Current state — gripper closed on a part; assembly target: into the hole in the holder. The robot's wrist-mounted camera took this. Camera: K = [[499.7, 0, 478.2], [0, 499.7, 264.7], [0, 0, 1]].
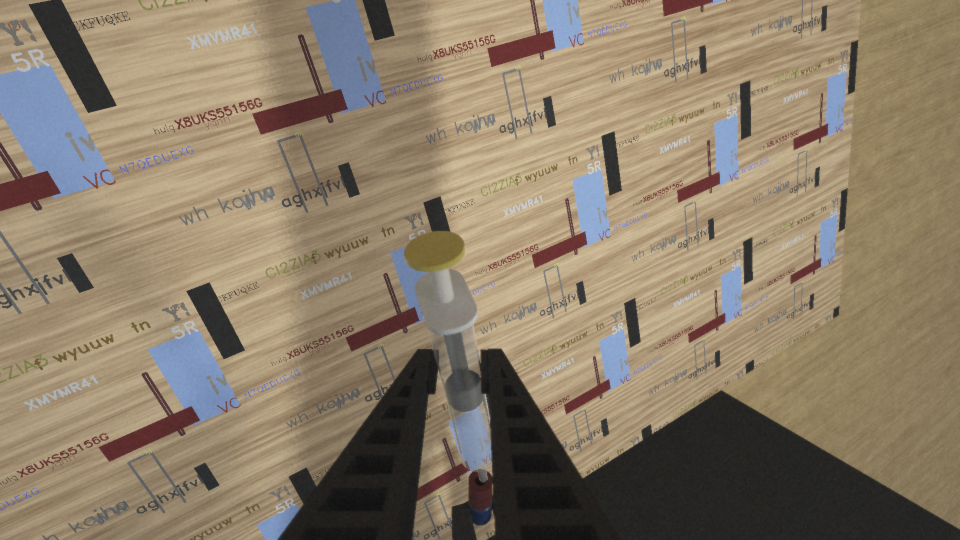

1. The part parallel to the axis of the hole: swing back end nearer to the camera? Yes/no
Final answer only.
No
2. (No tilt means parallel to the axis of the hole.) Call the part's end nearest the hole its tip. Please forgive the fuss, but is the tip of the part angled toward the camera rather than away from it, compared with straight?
No
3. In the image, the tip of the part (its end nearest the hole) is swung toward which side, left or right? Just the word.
right
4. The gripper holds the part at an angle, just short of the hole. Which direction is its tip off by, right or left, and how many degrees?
Right, 7 degrees
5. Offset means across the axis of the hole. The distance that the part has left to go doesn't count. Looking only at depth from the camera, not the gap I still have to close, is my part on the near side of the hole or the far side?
It's on the near side.
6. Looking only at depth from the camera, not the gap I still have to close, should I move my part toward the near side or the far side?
Toward the far side.
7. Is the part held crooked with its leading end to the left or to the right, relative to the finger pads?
Right
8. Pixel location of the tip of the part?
(483, 478)
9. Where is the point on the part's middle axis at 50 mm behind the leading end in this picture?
(463, 386)
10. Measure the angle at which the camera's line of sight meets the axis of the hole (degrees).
32°
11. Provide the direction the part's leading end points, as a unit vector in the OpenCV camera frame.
[0.12, 0.79, 0.60]
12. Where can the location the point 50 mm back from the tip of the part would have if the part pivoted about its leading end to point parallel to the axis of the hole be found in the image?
(485, 380)
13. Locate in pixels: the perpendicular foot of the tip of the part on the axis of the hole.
(480, 473)
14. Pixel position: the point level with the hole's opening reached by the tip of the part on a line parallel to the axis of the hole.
(483, 485)
